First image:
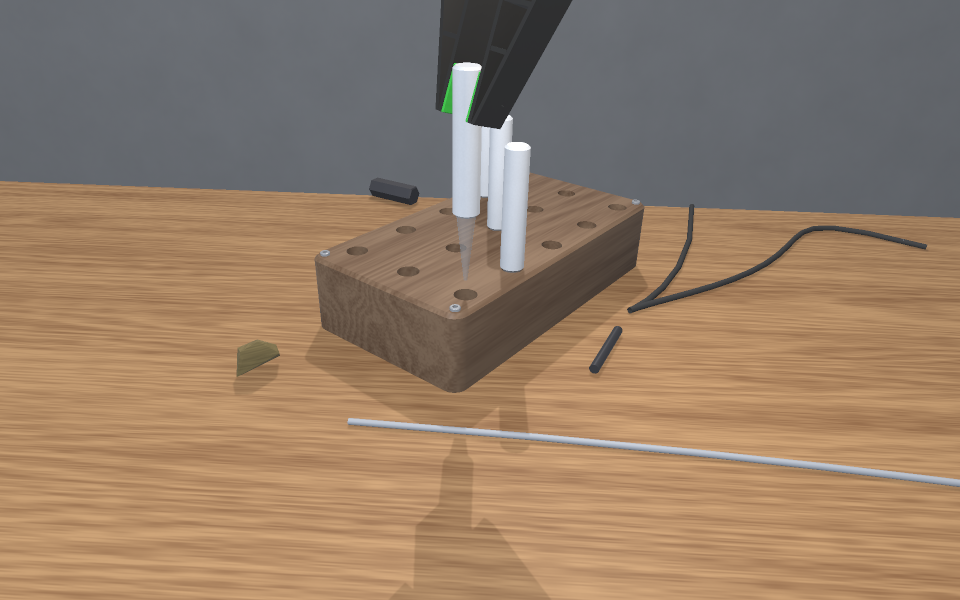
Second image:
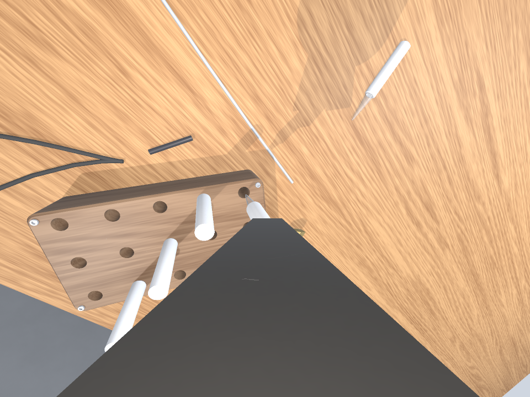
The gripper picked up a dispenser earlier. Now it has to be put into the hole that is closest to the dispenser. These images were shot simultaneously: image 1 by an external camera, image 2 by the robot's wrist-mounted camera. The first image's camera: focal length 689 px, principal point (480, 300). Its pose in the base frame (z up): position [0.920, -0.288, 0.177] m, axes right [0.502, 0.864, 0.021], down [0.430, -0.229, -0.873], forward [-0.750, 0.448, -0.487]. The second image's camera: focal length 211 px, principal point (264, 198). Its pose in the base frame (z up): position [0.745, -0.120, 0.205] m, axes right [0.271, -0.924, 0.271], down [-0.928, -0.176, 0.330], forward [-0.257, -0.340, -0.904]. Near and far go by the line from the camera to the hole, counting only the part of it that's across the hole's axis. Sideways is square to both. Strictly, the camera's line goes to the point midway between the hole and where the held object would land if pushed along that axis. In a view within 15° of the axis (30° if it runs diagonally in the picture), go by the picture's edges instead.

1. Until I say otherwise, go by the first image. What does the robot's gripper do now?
It's lined up and straight, so push it straight in.

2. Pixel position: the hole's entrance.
(465, 294)

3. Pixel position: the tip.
(465, 279)

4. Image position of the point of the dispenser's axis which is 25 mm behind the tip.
(466, 223)

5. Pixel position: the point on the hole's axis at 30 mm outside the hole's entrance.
(466, 228)

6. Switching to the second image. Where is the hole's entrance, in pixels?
(243, 192)

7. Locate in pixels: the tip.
(245, 195)

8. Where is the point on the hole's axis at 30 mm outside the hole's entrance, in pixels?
(251, 205)

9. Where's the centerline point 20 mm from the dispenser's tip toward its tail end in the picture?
(251, 203)

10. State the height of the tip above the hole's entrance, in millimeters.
7

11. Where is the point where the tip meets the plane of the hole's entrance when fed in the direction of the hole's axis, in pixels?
(244, 192)

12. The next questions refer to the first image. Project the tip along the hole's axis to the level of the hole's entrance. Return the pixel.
(465, 294)
